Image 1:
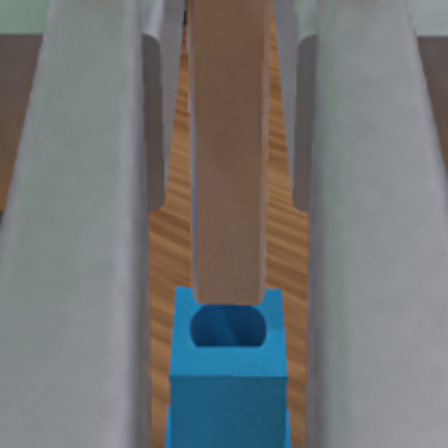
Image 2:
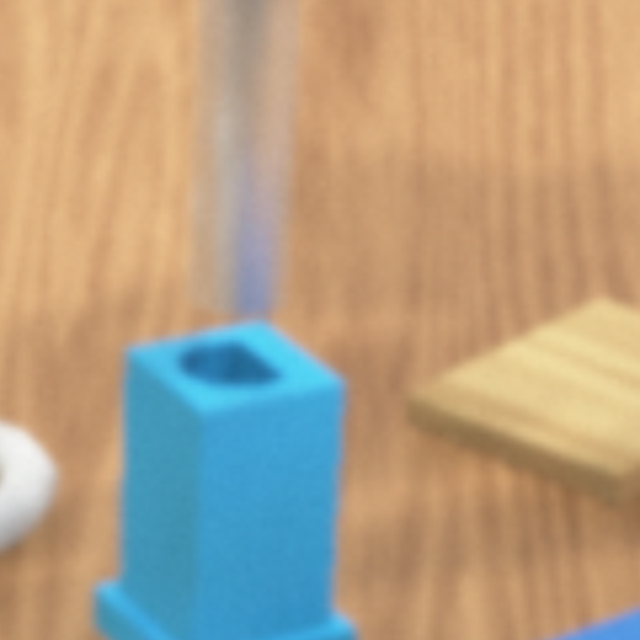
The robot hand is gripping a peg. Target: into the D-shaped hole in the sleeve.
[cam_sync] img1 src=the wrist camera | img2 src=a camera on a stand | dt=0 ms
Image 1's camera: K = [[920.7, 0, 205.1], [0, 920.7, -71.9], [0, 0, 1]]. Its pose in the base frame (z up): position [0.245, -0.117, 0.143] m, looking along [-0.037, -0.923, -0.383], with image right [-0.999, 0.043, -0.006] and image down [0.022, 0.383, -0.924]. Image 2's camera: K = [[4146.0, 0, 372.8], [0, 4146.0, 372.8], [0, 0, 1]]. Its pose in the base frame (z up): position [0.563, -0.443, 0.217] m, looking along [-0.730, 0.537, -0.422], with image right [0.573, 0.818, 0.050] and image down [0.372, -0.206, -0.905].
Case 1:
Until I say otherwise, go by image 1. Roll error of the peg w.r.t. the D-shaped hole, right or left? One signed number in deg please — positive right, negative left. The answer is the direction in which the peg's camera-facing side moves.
0
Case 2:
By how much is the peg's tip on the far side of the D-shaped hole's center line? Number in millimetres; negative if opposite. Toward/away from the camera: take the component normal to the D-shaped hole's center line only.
-0.2
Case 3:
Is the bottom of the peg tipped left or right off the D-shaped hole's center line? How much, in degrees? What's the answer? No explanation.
0°
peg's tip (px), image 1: (228, 288)
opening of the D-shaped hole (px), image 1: (228, 327)
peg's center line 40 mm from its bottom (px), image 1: (228, 52)
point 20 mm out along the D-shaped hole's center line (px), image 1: (228, 221)
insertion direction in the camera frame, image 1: [0.01, 0.92, 0.38]
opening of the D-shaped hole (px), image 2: (233, 363)
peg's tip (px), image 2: (238, 294)
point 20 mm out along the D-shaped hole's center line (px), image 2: (240, 186)
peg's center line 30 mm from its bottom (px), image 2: (250, 22)
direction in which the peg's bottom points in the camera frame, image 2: [-0.05, 0.91, 0.42]
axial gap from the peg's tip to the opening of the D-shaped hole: 7.8 mm
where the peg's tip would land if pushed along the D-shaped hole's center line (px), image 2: (235, 362)
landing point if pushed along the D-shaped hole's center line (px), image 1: (228, 328)
